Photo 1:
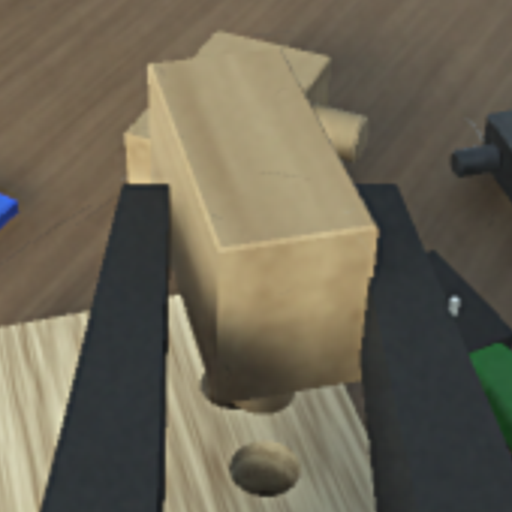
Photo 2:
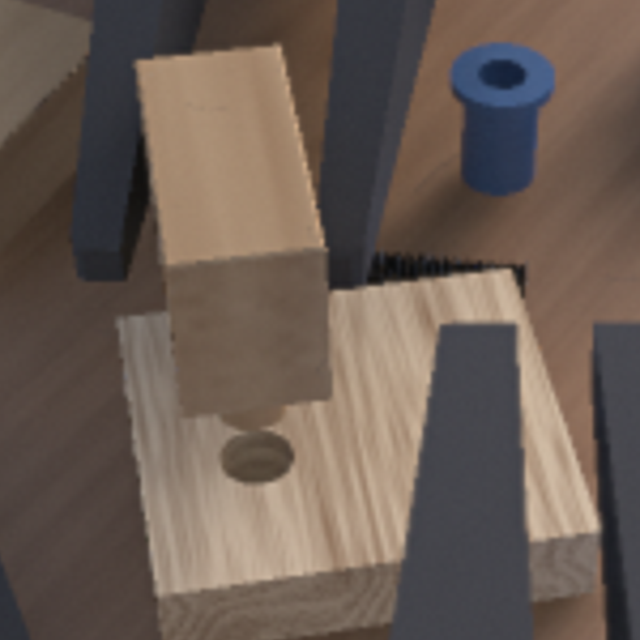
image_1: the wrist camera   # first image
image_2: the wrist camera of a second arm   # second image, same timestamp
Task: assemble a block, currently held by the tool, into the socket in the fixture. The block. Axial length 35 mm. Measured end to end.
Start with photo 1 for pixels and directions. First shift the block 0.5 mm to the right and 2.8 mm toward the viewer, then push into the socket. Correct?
Yes. It's already straight, so go ahead.

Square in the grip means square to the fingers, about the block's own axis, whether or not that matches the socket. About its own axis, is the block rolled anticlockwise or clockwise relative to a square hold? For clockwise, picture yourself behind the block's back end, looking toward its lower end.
Anticlockwise
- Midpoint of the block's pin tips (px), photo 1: [246, 350]
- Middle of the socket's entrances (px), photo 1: [248, 424]
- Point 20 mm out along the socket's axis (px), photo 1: [250, 322]
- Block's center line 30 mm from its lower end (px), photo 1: [251, 174]
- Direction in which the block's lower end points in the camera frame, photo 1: [0.00, 0.77, 0.64]
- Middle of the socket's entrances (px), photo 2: [248, 413]
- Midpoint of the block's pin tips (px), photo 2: [244, 364]
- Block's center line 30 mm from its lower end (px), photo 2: [228, 184]
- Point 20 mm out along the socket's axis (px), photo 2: [240, 304]
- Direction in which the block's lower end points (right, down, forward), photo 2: [-0.01, 0.69, 0.72]
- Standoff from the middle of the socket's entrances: 12.0 mm
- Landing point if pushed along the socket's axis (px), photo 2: [249, 429]
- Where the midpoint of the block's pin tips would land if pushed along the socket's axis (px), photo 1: [245, 410]
